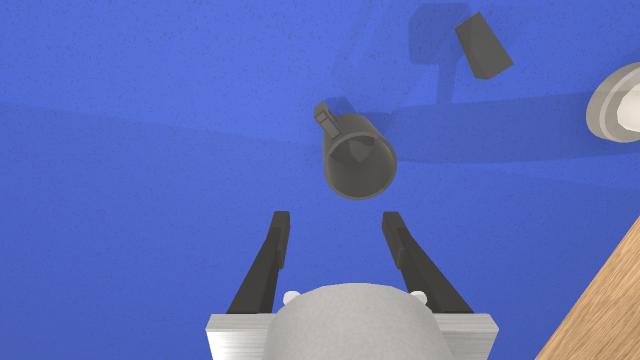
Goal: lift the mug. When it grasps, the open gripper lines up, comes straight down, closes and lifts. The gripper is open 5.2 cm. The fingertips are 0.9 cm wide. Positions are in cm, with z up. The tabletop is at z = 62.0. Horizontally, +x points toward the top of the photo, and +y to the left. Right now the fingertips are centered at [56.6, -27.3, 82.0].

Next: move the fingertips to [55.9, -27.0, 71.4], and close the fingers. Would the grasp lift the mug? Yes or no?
Yes

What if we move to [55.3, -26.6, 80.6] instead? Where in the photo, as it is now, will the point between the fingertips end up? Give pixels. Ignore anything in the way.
[323, 226]

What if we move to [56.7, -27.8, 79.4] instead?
[340, 197]

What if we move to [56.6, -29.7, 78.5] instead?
[368, 193]

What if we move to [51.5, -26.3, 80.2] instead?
[319, 268]
